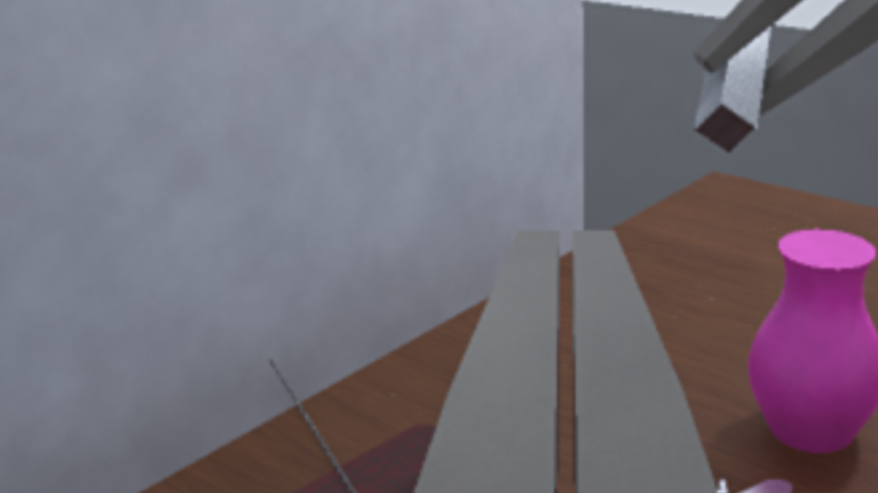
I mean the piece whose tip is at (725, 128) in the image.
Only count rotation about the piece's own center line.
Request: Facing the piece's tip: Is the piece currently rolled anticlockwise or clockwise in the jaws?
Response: Anticlockwise
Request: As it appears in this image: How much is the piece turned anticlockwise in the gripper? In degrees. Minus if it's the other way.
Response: 19
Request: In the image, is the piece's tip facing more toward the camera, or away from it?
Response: Toward
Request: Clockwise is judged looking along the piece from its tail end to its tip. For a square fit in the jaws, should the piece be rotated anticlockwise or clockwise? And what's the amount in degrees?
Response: Anticlockwise, 19°
